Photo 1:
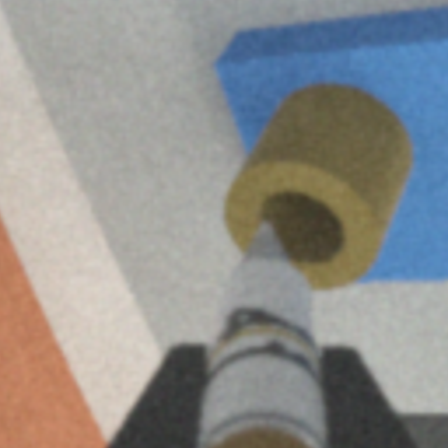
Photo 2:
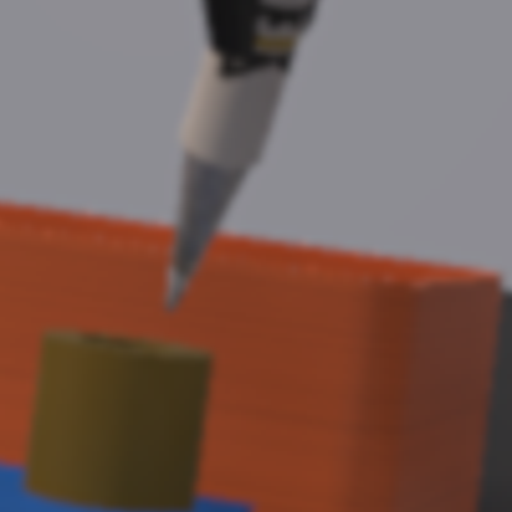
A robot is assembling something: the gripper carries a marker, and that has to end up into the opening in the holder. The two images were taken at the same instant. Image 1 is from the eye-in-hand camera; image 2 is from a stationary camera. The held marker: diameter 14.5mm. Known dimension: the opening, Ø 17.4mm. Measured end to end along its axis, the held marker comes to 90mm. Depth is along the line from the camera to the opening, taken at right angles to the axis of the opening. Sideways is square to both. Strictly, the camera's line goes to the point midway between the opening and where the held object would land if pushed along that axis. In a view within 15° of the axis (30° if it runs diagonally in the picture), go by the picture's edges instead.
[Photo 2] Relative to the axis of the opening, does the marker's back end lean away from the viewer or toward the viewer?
Toward

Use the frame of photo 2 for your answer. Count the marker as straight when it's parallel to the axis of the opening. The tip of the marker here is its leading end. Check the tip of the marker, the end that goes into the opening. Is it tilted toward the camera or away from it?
Away from it

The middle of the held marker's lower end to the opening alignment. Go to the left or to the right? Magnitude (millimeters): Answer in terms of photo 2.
6.5 mm left

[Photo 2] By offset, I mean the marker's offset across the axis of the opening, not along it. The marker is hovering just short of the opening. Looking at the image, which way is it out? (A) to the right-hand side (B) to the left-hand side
A

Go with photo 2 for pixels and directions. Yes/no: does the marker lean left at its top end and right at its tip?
no

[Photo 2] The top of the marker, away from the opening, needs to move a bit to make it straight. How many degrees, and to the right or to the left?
9° to the left
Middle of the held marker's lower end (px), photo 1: [265, 226]
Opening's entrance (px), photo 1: [299, 228]
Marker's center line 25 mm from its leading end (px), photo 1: [264, 280]
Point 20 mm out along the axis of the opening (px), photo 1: [263, 301]
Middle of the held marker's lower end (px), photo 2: [169, 310]
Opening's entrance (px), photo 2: [128, 343]
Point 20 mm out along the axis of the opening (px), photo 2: [142, 230]
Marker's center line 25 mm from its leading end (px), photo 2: [207, 189]
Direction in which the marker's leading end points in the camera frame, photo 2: [-0.26, 0.89, 0.38]
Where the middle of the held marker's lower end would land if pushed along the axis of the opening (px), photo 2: [164, 347]
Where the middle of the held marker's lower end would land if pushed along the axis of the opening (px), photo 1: [277, 203]
